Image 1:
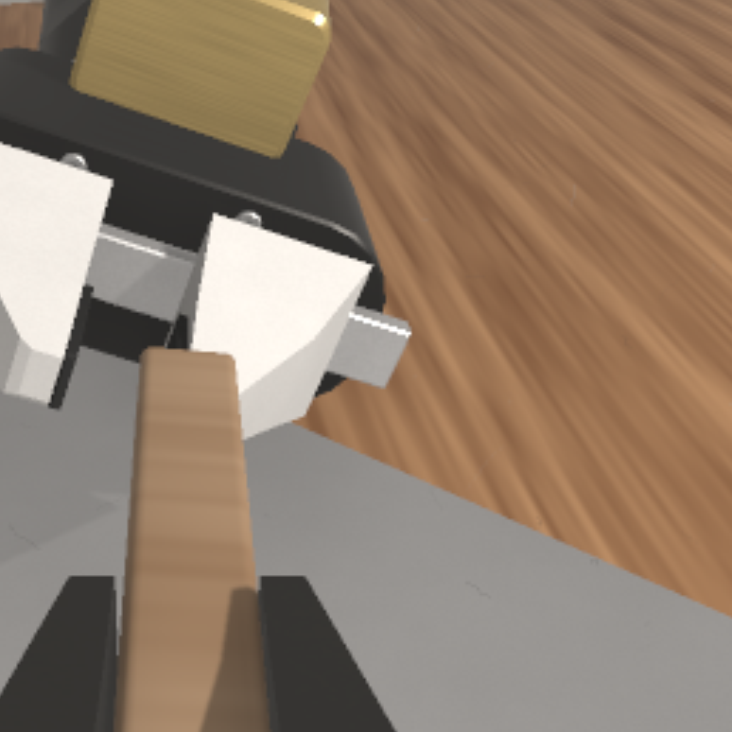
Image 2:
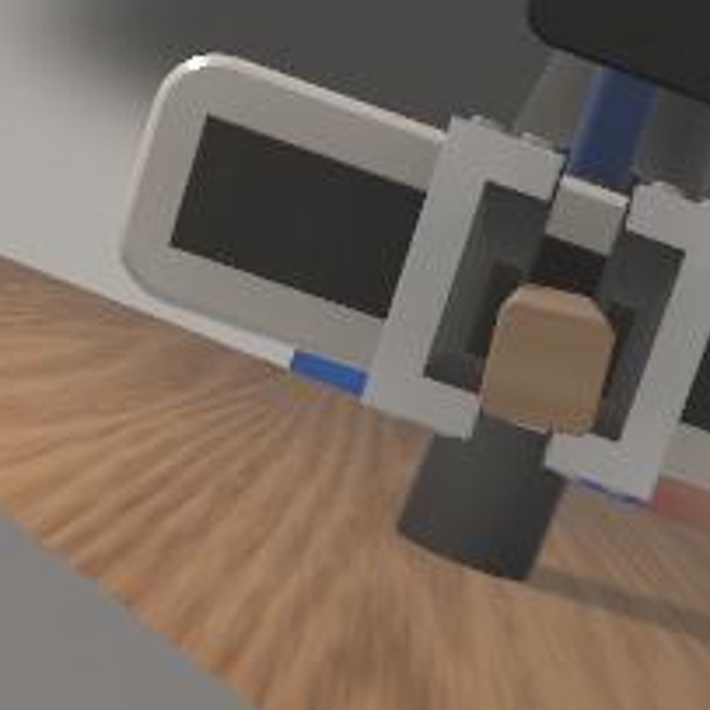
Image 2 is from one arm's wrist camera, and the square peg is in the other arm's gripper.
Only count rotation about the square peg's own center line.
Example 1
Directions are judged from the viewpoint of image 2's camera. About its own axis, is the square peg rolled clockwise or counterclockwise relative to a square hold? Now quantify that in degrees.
counterclockwise, 5°
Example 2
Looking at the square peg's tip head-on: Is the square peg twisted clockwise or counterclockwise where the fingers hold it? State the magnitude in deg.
counterclockwise, 5°
